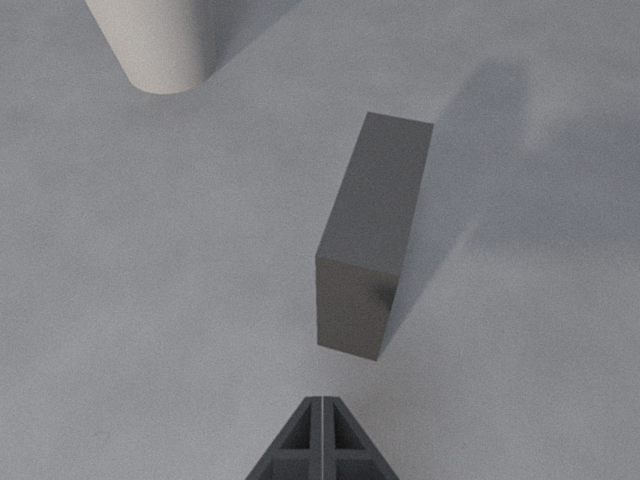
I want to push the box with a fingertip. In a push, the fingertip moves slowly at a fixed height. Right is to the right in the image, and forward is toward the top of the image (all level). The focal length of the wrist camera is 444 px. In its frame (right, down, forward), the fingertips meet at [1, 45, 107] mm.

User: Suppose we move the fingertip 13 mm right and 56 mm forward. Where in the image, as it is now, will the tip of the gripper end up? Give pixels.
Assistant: [362, 237]

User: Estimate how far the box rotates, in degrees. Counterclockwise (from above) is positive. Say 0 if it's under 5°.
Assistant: 0

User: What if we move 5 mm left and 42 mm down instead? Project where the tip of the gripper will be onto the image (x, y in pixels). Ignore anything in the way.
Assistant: [307, 457]

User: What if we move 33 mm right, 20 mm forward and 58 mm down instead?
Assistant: [410, 407]

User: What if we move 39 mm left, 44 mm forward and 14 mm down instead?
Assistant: [203, 293]
